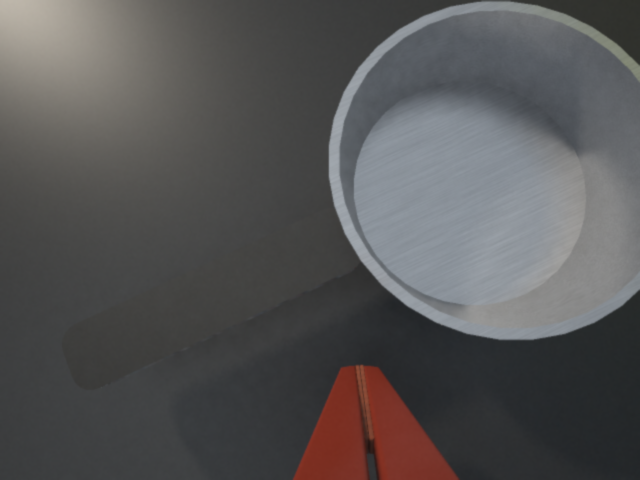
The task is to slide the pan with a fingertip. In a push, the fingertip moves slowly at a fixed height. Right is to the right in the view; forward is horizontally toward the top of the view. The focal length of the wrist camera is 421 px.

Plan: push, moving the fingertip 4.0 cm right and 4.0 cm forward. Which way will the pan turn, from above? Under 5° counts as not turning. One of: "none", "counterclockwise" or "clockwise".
counterclockwise

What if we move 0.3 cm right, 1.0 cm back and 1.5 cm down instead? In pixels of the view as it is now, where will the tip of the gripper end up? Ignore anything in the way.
[366, 394]

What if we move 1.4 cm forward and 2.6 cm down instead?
[354, 325]

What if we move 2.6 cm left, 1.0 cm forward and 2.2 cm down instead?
[289, 336]

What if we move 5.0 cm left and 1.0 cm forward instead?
[211, 340]

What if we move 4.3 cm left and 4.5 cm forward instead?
[234, 238]

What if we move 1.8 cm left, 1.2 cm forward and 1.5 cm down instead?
[307, 332]
